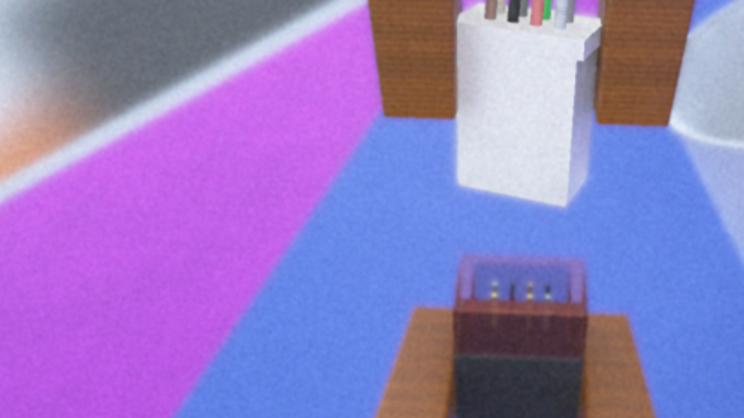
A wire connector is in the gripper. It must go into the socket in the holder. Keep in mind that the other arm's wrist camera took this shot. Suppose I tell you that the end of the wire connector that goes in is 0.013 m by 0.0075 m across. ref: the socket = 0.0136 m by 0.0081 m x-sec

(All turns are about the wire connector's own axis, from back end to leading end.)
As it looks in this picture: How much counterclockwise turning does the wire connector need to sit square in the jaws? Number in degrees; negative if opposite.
20
